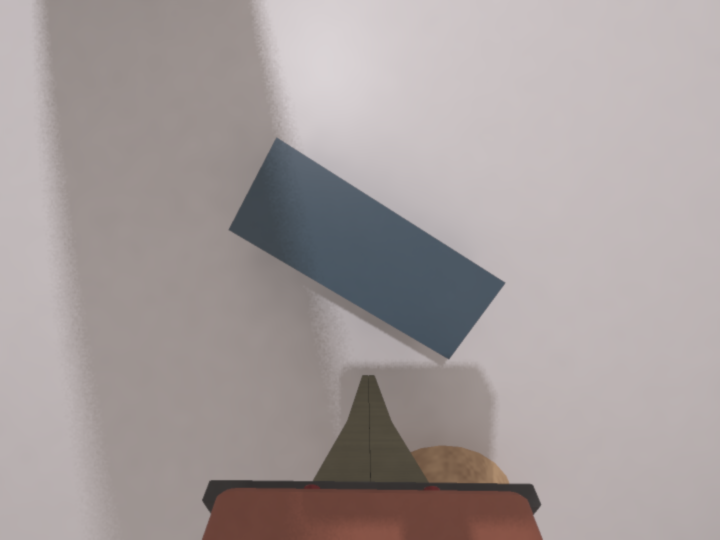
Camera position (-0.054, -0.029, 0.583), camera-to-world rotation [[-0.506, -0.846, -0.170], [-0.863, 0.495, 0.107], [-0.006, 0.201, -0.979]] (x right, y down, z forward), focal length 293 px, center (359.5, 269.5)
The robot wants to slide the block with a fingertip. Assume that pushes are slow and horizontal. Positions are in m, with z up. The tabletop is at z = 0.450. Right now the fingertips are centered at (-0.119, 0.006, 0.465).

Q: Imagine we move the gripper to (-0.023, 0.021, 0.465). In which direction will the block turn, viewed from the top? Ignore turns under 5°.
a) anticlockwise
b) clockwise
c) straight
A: c

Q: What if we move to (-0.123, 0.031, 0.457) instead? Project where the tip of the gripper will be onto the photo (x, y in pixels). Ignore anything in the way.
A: (327, 398)

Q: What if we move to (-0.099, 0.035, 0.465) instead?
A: (288, 374)

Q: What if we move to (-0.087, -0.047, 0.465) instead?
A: (441, 258)
